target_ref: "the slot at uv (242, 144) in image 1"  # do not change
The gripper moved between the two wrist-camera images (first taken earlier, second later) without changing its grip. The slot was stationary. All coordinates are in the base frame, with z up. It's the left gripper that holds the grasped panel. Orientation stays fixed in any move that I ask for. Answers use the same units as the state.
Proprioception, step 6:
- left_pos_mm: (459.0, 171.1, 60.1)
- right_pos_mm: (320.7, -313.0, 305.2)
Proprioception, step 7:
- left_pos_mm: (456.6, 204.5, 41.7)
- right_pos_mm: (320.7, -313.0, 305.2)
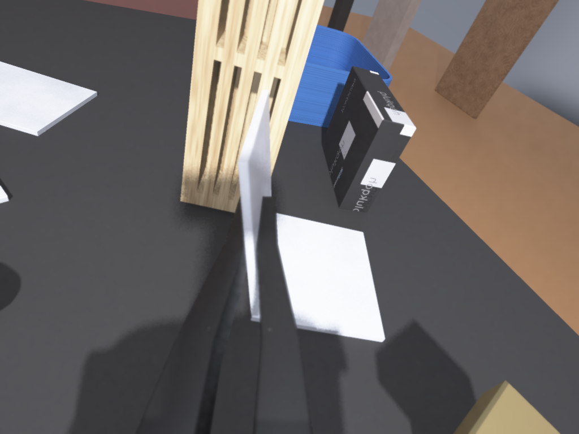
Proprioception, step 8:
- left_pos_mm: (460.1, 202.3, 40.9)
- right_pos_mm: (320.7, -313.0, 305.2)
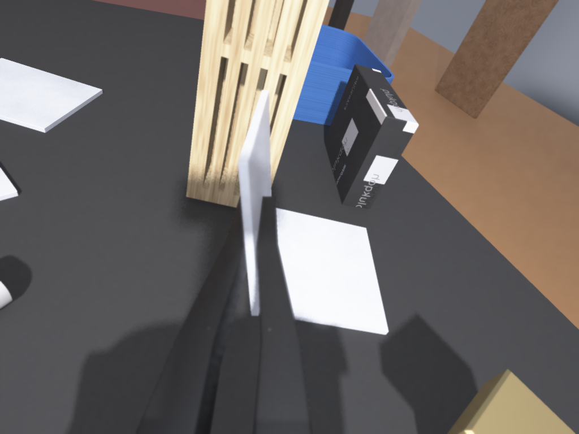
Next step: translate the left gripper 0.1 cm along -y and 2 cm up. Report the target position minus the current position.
(0.0, -1.0, 20.0)
